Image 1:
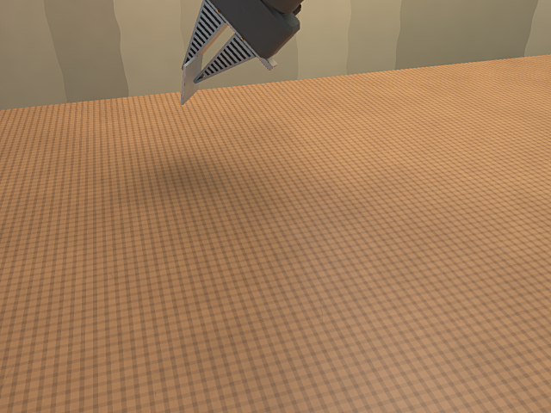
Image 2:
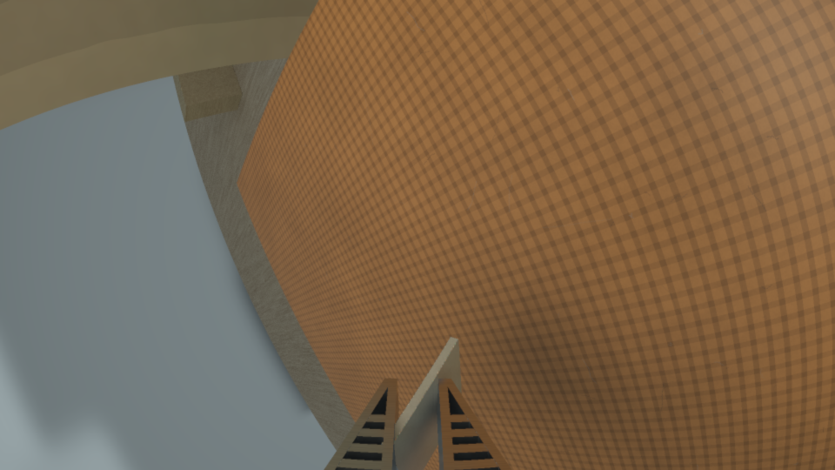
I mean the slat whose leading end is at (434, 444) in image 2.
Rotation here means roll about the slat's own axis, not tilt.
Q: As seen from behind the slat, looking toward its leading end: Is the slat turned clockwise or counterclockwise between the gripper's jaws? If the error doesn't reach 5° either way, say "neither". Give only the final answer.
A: Clockwise
